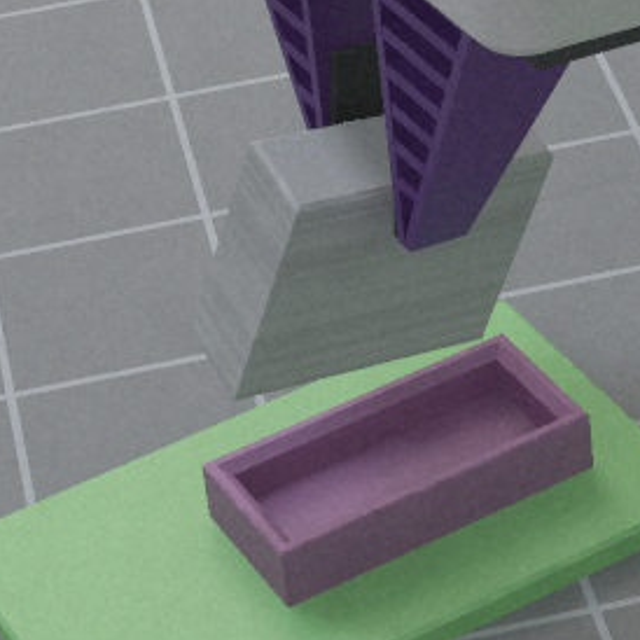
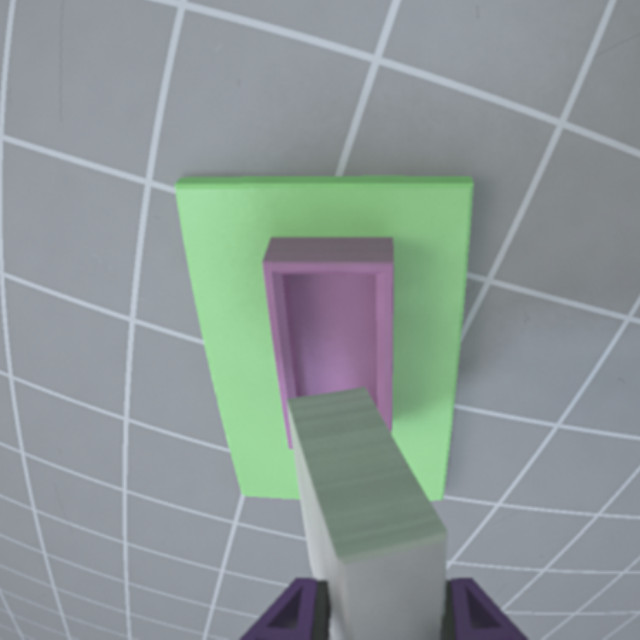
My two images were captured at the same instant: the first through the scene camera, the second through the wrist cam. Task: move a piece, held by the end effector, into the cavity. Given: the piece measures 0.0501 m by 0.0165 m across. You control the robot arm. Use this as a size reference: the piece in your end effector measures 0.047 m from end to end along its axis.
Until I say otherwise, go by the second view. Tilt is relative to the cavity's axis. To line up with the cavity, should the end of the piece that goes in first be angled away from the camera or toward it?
toward
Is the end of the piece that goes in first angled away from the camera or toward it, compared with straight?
away
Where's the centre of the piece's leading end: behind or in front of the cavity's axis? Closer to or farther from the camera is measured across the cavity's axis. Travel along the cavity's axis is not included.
Behind
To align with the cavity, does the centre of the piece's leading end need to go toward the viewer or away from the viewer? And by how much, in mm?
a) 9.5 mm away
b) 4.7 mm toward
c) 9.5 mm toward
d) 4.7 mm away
c
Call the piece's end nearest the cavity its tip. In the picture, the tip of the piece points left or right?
left
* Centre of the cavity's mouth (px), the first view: (395, 438)
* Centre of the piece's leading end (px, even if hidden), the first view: (336, 338)
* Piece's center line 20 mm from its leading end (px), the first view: (365, 258)
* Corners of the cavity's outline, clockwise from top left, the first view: (231, 466), (495, 350), (558, 410), (290, 532)
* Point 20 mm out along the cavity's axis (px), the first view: (385, 350)
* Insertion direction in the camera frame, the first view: [0.08, 0.84, 0.54]
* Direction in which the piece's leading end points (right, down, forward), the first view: [-0.26, 0.73, 0.63]
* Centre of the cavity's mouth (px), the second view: (333, 370)
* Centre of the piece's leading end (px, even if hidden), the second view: (334, 483)
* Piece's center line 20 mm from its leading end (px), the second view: (356, 542)
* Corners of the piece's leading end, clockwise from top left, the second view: (290, 399), (360, 388), (370, 547), (312, 559)
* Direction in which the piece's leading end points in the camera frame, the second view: [-0.29, -0.22, 0.93]
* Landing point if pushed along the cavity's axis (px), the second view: (340, 398)
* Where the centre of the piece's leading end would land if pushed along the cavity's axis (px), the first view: (352, 463)
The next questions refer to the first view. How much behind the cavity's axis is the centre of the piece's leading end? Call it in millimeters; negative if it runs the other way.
-5.5
